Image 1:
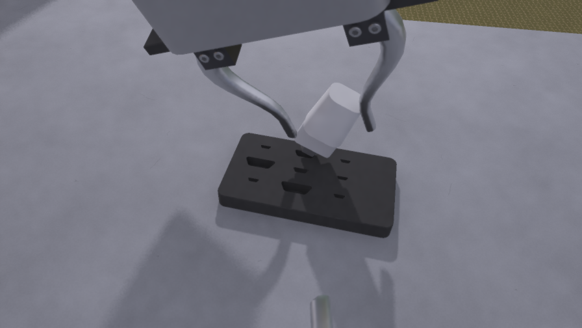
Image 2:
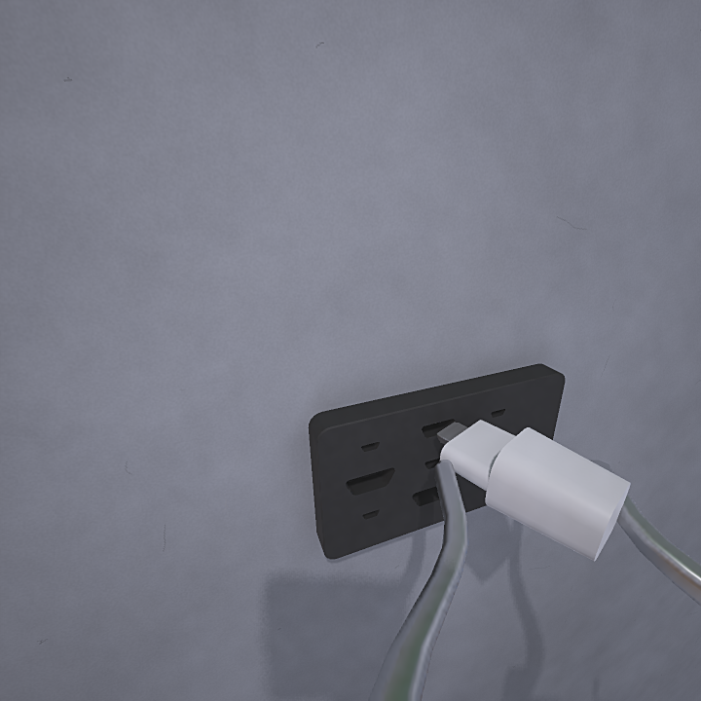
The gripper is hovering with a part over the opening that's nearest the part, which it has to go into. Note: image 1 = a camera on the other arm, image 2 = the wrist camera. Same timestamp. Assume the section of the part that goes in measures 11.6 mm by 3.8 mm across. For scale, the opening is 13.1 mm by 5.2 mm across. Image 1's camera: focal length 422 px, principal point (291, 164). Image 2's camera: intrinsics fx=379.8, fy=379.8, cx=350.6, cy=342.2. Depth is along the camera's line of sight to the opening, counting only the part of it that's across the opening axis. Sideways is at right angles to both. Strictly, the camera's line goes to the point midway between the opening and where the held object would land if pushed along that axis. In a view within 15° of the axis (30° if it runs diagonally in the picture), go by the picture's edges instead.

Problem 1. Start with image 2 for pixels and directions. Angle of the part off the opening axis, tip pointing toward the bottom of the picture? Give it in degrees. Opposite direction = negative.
15
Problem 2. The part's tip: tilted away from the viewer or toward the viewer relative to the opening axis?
toward
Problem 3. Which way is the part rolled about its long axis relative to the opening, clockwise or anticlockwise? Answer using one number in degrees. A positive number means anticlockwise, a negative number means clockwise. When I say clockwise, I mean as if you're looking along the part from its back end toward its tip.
-2
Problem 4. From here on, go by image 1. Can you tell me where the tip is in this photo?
(307, 152)
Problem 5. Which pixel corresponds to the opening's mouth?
(305, 154)
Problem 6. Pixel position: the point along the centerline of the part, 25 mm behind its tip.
(325, 127)
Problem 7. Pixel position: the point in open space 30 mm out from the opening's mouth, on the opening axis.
(308, 116)
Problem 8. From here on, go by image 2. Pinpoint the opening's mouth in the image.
(438, 429)
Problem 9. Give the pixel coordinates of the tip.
(445, 431)
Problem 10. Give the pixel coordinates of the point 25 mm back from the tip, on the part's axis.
(515, 469)
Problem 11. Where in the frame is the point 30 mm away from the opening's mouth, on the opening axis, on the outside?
(498, 487)
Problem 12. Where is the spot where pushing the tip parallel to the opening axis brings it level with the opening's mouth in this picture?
(441, 428)
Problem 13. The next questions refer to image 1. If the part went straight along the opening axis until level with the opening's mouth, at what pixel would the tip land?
(307, 154)
